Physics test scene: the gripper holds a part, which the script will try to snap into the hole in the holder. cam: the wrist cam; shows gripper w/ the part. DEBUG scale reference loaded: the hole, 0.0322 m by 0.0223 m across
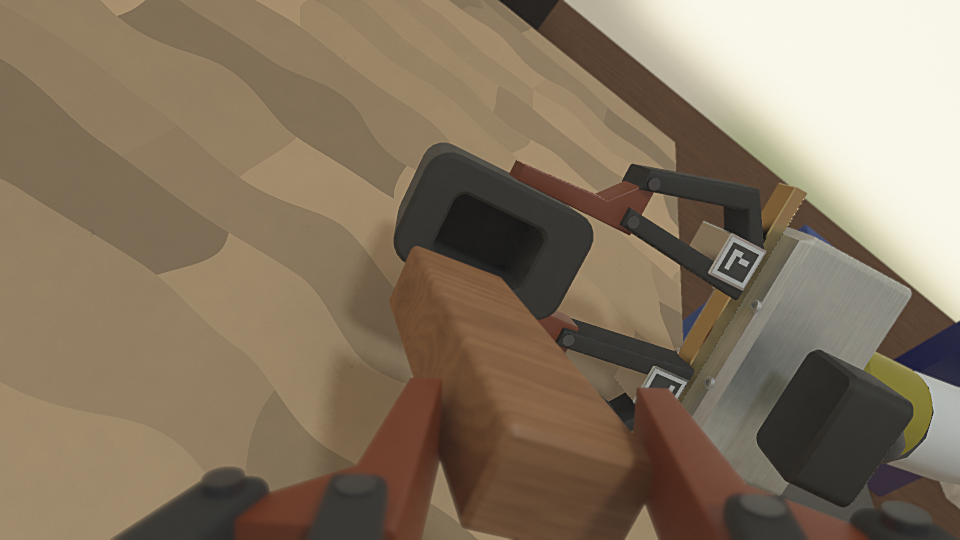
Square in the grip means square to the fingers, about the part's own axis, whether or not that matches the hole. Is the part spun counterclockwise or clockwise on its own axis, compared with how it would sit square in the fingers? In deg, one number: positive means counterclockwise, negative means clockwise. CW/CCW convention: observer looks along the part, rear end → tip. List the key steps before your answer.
Across its tip, its midline runs from (434, 315) to (457, 264)
Square in the fingers, that would run from (445, 316) to (446, 263)
So it's rolled about 24° clockwise
=> -24
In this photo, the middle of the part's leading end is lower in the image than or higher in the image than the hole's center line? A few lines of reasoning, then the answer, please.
Tip at (446, 290), hole at (489, 243)
Gap along the axis ≈ 27.9 mm
Pushed straight in, it lands at (442, 265)
Its miss has a component of 21.2 px down in the image
Scale that way ≈ 3.04 px/mm
Offset = 21.2 / 3.04 = 7.0 mm
=> lower
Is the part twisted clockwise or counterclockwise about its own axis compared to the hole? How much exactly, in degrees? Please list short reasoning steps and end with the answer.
Across its tip, its midline runs from (434, 315) to (457, 264)
Matched to the hole, that would run from (433, 314) to (458, 265)
So it's rolled about 2° counterclockwise
=> counterclockwise, 2°
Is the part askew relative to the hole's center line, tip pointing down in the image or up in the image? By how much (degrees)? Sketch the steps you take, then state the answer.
Tip at (446, 290)
50 mm back along its center line: (492, 371)
If it were straight, that would be at (456, 357)
The difference has a component of 16.6 px down in the image
At about 4.49 px/mm, that's 16.6 / 4.49 = 3.7 mm
Its rear end leans asin(3.7 / 50) = 4° that way, so its tip points up in the image
=> up, 4°
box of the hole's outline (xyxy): [428, 190, 549, 294]
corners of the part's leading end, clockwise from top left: (415, 248), (498, 279), (475, 328), (392, 300)
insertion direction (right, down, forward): [-0.09, -0.25, 0.96]
